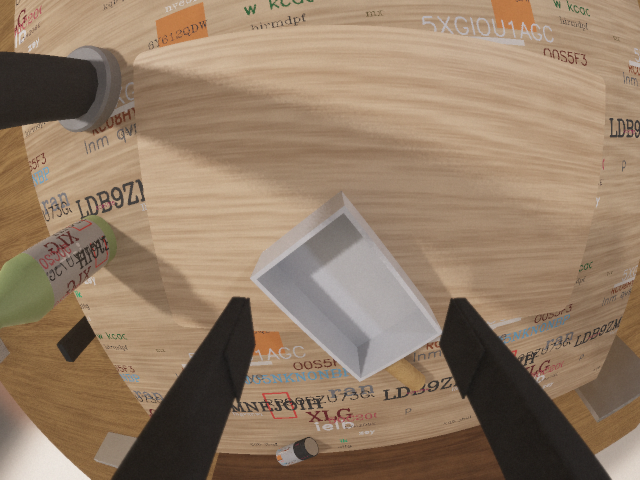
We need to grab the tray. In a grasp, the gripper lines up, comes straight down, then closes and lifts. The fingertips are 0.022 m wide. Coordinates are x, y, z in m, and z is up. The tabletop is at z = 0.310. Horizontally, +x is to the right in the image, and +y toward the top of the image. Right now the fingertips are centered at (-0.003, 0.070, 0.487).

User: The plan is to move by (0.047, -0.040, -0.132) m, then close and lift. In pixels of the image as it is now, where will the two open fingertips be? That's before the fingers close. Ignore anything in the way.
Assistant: (351, 263) and (435, 264)

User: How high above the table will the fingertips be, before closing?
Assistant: 0.045 m

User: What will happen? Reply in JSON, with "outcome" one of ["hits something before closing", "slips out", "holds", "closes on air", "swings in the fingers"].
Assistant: {"outcome": "holds"}

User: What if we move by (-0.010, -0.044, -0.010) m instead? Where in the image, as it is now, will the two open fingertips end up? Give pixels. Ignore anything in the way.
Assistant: (248, 380) and (398, 382)

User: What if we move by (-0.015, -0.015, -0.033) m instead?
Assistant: (240, 304) and (387, 307)

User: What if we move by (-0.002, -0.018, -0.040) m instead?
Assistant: (268, 304) and (408, 305)

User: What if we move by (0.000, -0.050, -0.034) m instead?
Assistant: (276, 358) and (406, 358)
